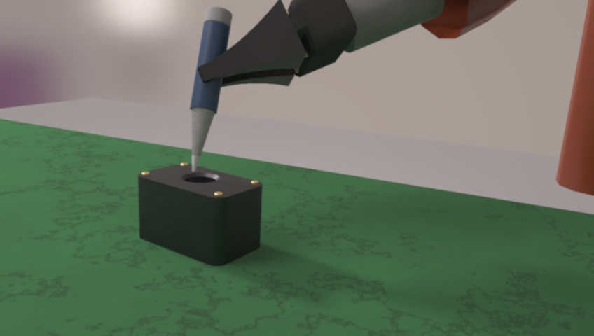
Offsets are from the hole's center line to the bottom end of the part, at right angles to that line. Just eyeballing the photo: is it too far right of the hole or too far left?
It's too far left.
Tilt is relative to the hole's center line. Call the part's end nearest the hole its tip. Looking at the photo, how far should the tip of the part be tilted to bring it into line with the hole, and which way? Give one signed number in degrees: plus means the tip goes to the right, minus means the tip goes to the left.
9°
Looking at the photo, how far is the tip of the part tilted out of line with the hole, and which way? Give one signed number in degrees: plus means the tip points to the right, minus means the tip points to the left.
-9°
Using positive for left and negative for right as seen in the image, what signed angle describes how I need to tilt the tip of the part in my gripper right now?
-9°
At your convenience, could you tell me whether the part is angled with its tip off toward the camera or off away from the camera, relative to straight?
Toward
